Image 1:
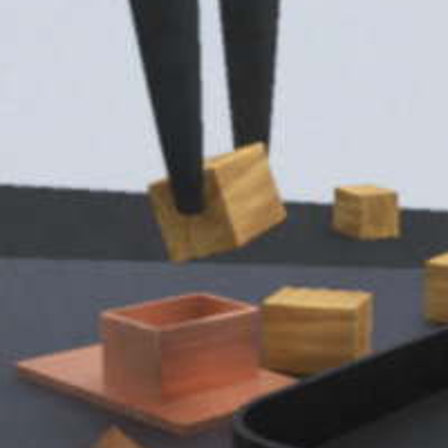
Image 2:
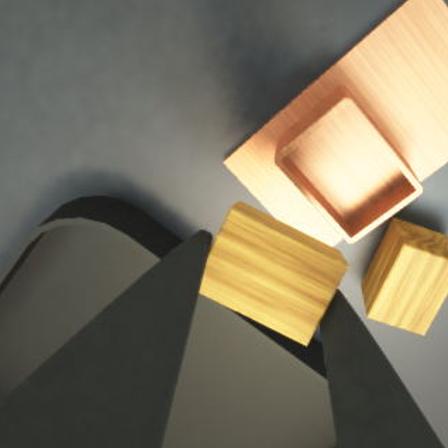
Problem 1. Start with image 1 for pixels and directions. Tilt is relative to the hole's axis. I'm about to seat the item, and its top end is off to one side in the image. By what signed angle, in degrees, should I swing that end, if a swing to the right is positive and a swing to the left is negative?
18°
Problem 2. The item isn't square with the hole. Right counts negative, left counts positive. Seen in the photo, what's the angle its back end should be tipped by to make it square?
-18°
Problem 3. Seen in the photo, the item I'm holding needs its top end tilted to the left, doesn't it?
No
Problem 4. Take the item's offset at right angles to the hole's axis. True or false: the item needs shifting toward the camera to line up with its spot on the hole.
False
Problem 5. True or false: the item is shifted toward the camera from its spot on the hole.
True
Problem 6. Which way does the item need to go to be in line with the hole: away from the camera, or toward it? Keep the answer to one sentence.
It needs to go away from the camera.
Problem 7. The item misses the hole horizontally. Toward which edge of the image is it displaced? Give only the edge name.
right
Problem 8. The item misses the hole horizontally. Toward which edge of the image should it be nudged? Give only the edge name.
left
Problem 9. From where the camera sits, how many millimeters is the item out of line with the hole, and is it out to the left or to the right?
16.2 mm, to the right
